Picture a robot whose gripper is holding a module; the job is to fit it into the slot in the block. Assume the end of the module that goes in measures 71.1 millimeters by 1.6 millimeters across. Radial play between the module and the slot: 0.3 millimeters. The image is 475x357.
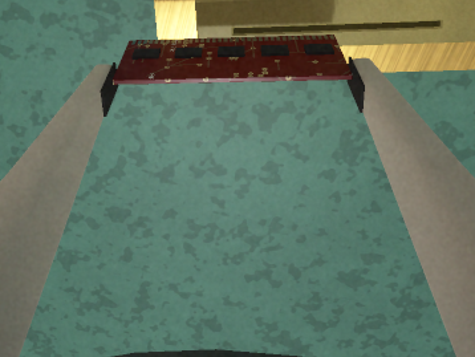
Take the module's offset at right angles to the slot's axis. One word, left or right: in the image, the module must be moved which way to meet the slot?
right

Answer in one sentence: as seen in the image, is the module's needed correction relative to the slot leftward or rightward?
Its needed correction is rightward.
